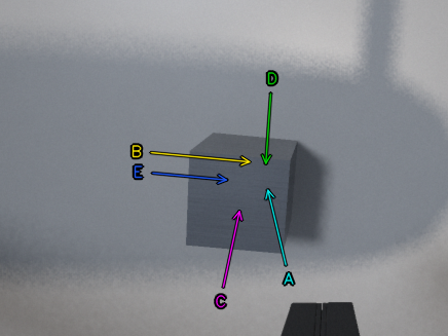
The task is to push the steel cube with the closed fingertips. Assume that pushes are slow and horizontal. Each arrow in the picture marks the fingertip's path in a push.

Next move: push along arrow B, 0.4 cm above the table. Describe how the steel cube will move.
It slides, and turns clockwise by about 50° (seen from above).
